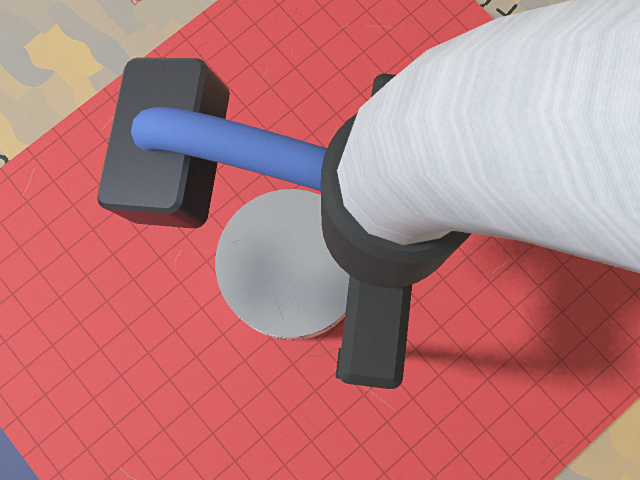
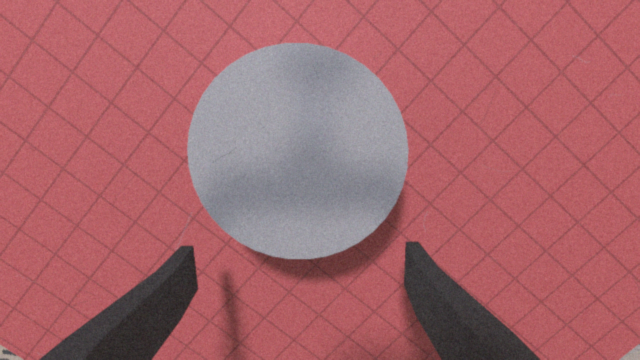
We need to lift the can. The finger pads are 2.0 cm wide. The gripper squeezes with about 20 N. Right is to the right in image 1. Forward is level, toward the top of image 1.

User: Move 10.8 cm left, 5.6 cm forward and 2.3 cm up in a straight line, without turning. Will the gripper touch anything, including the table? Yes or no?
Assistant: No
